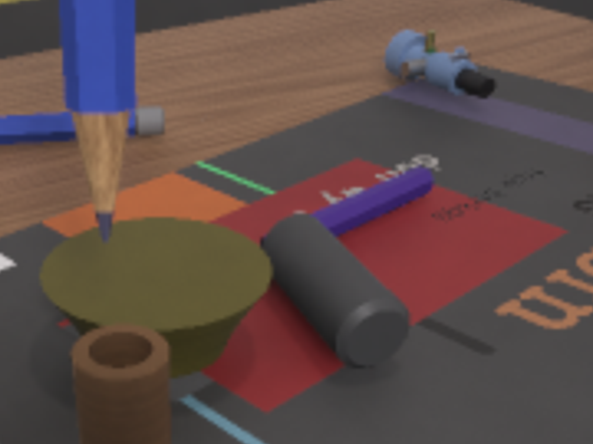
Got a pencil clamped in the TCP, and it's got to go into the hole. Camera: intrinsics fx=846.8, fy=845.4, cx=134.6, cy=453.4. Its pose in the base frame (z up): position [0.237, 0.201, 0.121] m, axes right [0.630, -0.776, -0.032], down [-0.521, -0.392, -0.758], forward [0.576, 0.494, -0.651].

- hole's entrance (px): (120, 349)
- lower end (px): (105, 241)
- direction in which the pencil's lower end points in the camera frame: [0.02, 0.85, 0.53]
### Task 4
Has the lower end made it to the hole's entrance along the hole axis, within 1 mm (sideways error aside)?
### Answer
no
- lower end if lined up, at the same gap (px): (114, 227)
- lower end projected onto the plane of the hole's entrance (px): (112, 364)
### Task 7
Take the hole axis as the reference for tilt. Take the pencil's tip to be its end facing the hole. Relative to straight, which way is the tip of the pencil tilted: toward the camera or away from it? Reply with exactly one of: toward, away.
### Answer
toward
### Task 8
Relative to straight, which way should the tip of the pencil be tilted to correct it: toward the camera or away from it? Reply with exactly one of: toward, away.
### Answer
away
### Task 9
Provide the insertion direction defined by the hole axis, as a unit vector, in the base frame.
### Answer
[0.00, 0.00, -1.00]
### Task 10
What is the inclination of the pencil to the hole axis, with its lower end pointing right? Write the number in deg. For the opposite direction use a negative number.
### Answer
-1
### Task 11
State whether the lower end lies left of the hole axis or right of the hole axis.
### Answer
left
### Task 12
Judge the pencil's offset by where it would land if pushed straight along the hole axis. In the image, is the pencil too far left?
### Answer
Yes
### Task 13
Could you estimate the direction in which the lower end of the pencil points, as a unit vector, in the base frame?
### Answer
[-0.13, -0.09, -0.99]
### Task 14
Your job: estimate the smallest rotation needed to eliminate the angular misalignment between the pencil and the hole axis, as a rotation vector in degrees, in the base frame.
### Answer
[5, -7, 0]
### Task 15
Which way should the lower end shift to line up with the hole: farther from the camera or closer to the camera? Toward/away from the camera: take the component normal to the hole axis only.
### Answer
farther
